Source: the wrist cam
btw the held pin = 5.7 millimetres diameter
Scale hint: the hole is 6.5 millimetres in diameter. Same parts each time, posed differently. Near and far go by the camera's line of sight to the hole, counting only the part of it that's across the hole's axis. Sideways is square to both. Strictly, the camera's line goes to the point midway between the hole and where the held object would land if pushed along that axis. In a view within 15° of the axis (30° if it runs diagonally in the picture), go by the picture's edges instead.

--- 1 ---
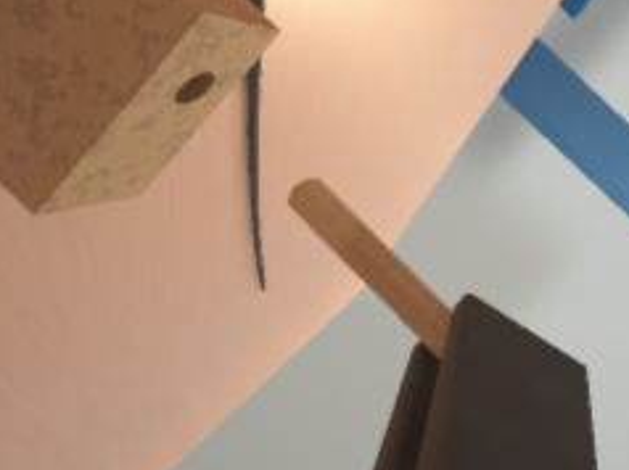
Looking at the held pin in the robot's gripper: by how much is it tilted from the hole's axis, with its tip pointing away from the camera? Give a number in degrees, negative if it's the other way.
5
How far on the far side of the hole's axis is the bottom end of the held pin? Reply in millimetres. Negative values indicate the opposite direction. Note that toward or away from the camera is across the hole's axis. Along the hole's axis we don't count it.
-1
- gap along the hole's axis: 21 mm

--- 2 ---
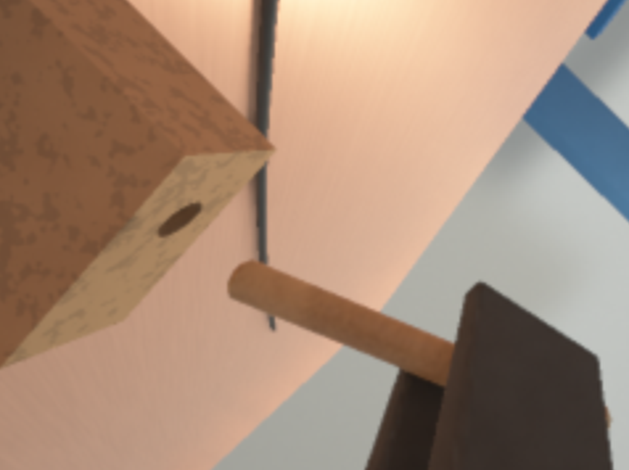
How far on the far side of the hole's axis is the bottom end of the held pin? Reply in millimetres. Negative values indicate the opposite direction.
1
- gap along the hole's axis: 10 mm

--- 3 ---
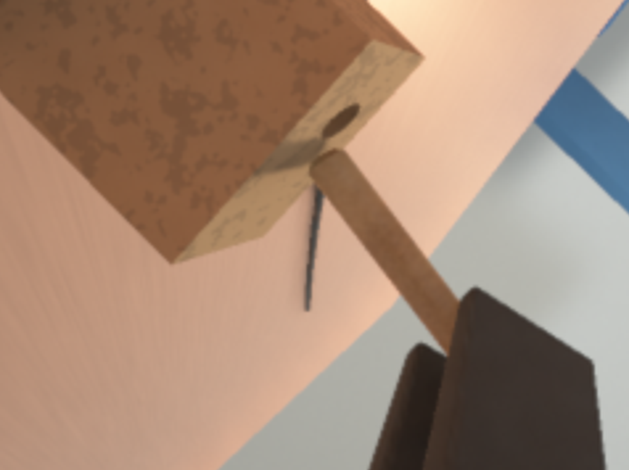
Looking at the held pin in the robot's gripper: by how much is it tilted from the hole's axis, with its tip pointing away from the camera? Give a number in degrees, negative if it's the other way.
-8
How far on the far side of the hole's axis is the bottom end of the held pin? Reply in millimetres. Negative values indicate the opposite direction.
3
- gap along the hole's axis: 1 mm

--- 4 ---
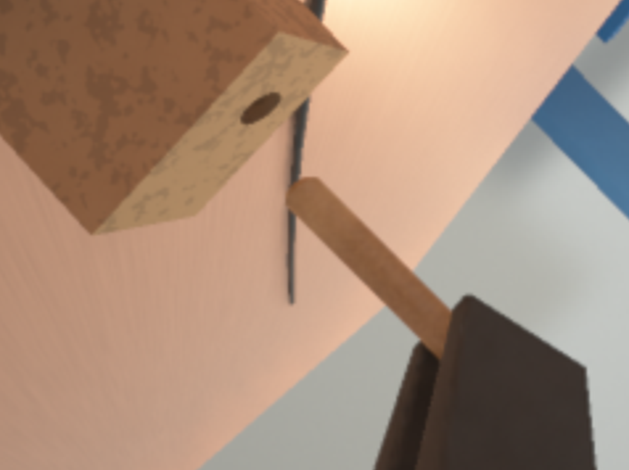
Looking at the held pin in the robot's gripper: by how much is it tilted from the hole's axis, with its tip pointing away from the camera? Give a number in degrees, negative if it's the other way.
0
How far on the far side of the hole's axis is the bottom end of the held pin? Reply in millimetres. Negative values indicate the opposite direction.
2
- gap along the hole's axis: 11 mm

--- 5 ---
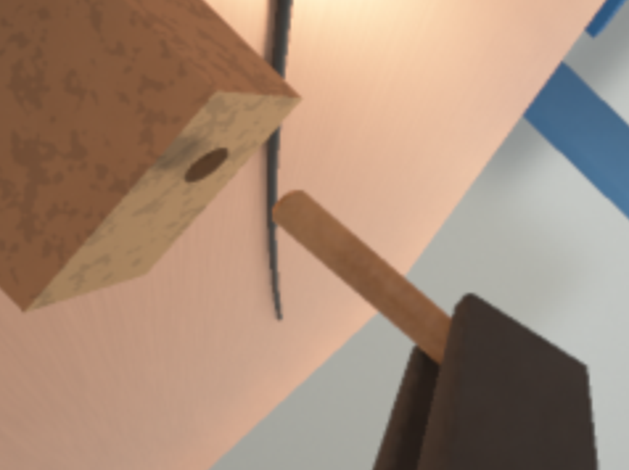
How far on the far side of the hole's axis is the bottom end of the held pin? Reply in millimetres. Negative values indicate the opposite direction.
4
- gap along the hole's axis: 9 mm

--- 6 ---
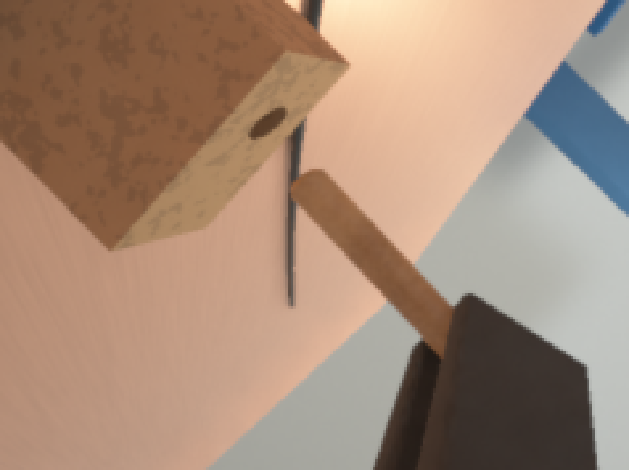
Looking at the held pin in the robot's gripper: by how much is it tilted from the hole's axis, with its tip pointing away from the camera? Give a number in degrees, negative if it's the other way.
-2
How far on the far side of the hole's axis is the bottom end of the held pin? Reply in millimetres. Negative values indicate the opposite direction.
-3
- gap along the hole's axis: 10 mm
